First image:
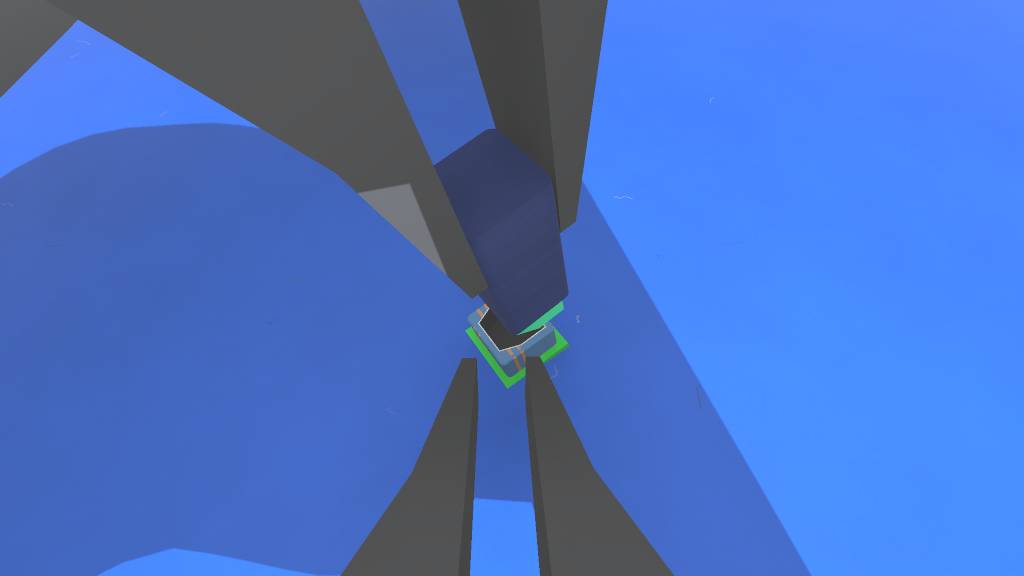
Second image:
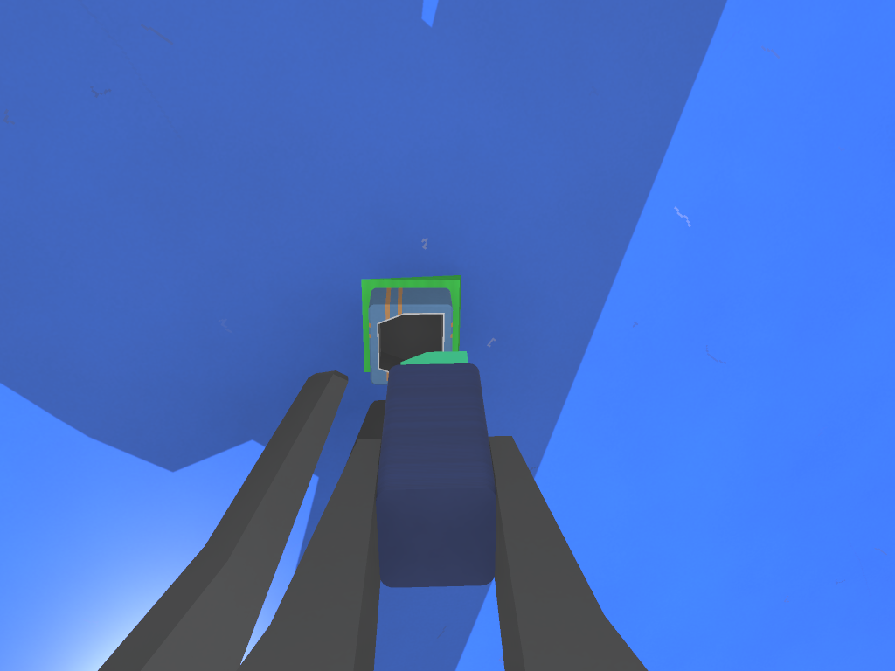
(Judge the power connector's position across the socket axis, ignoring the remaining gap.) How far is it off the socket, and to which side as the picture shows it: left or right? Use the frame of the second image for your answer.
4.8 mm to the right
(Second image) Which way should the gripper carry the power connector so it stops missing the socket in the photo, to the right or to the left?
It should carry it to the left.
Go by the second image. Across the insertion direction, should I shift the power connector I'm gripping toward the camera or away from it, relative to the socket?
I should shift it toward the camera.
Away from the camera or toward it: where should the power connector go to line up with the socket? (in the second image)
Toward it
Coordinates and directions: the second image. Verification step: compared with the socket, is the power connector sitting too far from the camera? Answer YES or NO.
YES
